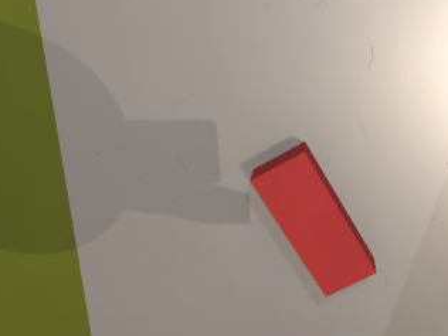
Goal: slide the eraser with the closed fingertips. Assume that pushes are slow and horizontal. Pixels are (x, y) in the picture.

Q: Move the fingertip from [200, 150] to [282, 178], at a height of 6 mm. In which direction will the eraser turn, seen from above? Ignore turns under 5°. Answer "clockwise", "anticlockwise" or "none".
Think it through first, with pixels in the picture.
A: In the picture, it goes mostly right.
The center of mass is at [315, 221].
The push's line passes above the center of mass.
Pushing right, above the center of mass, turns it clockwise.
Answer: clockwise
